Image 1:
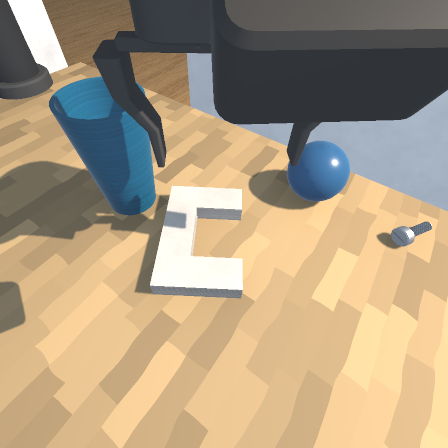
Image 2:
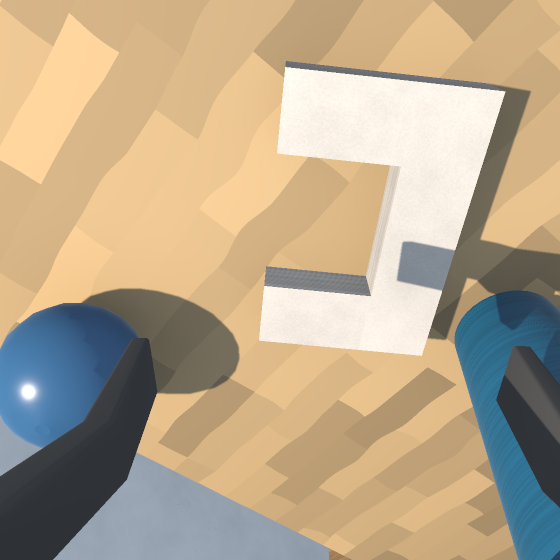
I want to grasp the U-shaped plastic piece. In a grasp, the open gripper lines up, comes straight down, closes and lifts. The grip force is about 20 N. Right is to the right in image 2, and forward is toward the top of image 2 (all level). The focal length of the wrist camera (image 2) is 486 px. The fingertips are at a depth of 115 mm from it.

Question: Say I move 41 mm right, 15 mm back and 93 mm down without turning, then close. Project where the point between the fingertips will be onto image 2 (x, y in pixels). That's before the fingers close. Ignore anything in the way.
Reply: (410, 249)

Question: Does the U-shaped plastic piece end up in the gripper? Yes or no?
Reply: Yes

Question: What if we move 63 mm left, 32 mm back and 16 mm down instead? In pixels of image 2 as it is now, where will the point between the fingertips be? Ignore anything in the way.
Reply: (108, 412)

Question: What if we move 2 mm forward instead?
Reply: (328, 363)

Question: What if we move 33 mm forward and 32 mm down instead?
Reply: (326, 191)

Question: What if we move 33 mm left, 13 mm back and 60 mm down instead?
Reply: (223, 285)

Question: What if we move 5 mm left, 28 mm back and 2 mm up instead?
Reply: (304, 457)

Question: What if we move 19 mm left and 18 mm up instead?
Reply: (242, 427)

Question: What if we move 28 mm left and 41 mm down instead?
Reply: (228, 281)

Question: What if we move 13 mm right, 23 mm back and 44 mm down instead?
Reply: (354, 336)
